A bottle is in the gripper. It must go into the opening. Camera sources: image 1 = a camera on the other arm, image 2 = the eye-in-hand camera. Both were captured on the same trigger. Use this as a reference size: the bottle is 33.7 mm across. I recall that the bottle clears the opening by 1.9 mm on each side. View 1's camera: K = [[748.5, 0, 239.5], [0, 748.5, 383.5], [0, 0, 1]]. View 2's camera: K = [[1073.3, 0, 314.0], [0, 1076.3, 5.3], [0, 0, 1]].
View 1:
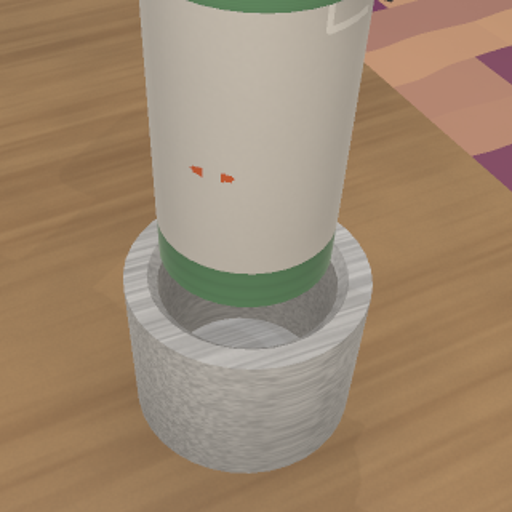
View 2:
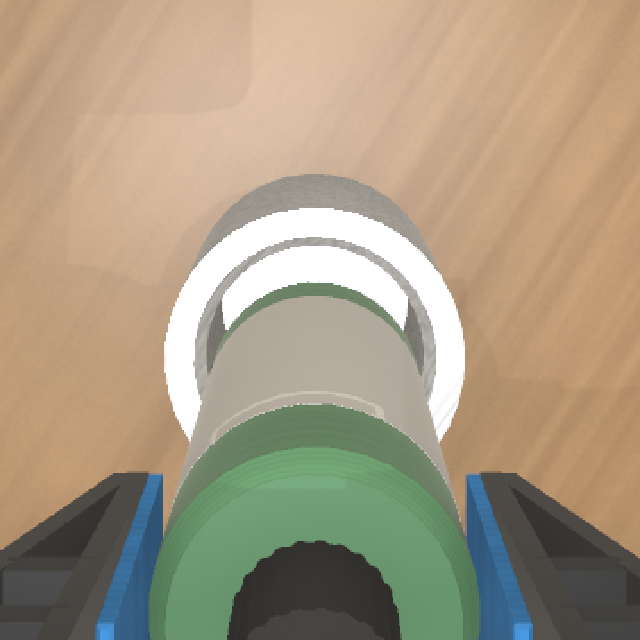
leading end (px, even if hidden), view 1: x=245, y=251
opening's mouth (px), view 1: x=248, y=272
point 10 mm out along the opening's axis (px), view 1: x=249, y=235
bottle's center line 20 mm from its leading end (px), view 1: x=248, y=167
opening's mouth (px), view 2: x=315, y=358
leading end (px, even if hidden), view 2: x=314, y=381
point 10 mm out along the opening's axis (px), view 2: x=315, y=379
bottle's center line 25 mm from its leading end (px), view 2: x=314, y=443
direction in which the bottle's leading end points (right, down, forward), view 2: [0.00, 0.00, 1.00]
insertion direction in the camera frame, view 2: [0.00, 0.00, 1.00]
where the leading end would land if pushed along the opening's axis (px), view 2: x=314, y=367
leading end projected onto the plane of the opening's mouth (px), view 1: x=244, y=276

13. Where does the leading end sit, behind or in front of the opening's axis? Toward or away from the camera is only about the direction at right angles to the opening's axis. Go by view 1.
in front

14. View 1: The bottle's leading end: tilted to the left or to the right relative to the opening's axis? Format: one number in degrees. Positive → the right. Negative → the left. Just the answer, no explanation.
0

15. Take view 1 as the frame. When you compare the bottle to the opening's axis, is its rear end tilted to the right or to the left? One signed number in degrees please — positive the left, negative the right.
0

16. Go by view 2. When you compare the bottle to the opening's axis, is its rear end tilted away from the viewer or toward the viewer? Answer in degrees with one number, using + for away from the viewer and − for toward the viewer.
0
